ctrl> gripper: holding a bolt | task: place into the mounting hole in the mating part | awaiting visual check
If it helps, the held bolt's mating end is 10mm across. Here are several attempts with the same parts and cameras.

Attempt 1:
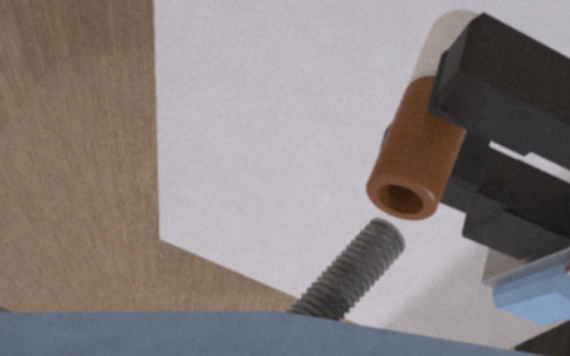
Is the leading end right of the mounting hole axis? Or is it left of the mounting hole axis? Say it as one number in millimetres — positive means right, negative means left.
0.4
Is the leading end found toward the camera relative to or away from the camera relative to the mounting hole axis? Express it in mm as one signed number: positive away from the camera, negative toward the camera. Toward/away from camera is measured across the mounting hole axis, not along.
-3.7
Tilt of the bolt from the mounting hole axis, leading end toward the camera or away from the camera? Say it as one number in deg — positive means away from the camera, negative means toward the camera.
2
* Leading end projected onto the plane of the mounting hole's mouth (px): (405, 192)

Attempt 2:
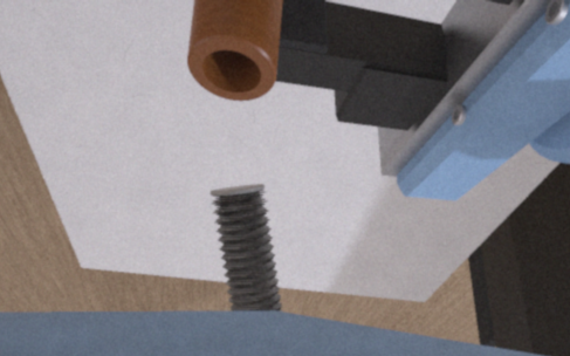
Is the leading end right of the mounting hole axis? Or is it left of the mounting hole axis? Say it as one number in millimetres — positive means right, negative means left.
2.9
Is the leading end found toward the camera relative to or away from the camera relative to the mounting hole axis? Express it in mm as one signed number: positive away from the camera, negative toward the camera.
-4.9
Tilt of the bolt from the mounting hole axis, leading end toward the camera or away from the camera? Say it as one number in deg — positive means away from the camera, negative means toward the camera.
-30
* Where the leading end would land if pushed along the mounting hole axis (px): (249, 56)

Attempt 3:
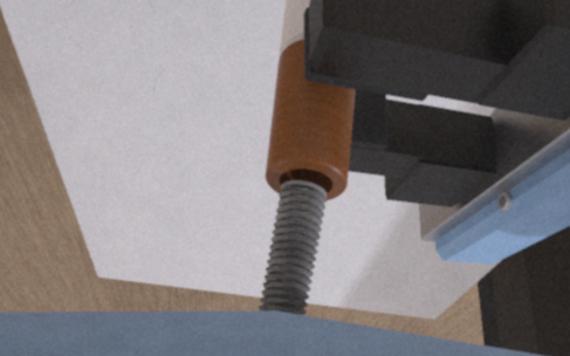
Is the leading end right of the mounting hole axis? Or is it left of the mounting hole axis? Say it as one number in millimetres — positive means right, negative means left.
-0.2
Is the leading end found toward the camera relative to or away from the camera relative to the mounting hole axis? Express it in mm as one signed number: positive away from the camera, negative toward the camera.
1.8
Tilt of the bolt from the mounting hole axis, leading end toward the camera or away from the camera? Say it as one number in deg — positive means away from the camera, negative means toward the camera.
-4
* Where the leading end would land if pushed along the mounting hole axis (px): (304, 187)

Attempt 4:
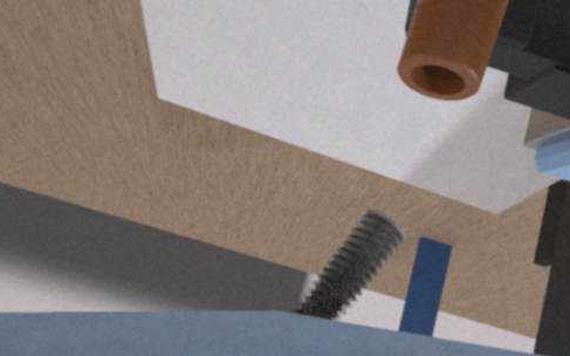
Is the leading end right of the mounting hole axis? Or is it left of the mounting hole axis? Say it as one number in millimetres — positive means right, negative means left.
-0.8
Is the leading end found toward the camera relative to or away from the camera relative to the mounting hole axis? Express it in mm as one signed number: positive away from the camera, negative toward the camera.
-4.7
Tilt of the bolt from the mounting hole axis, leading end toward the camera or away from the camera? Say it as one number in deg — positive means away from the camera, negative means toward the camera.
4
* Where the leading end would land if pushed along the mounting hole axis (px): (436, 67)

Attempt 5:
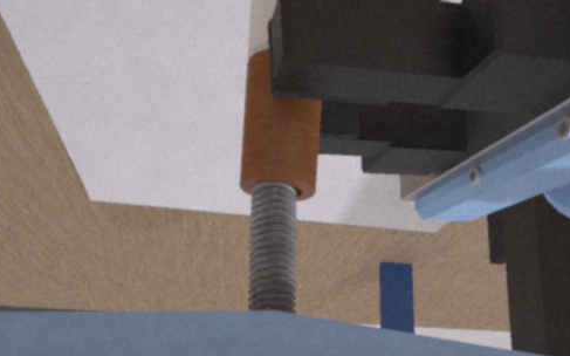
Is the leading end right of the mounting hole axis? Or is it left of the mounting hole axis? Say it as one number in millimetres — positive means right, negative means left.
-0.8
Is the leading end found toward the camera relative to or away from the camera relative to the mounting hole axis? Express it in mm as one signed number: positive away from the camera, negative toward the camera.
-2.7
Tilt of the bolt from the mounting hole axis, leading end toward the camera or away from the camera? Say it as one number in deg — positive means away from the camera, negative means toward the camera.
13
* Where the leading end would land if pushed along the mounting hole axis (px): (274, 187)

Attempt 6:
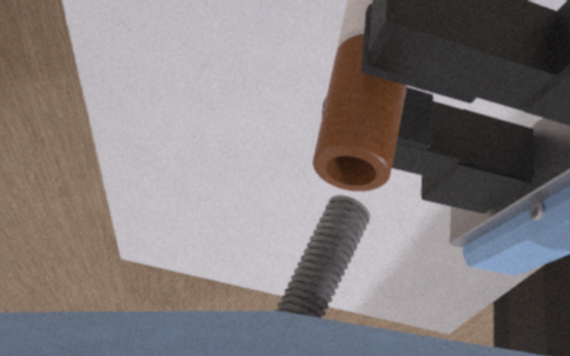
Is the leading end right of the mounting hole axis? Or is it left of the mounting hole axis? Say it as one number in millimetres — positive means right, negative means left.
1.4
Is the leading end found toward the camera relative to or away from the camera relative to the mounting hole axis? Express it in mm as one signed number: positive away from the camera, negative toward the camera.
2.0
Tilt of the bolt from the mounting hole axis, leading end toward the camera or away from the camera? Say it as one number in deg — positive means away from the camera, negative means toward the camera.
1
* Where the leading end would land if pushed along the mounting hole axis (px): (356, 177)

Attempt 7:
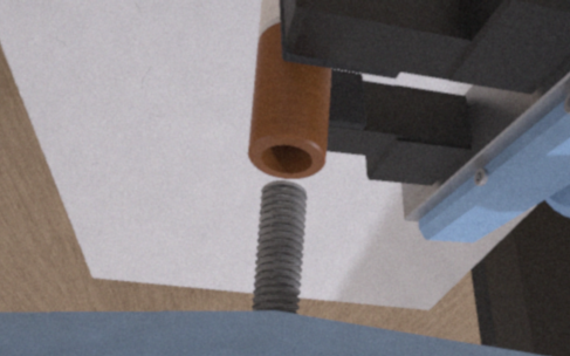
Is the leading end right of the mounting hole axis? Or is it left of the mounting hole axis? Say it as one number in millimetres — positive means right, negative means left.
0.0
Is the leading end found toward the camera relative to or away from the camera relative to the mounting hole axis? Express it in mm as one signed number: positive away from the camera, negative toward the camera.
0.0
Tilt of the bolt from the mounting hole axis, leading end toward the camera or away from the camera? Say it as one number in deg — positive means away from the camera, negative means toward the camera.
0
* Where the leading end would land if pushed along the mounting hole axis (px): (286, 160)
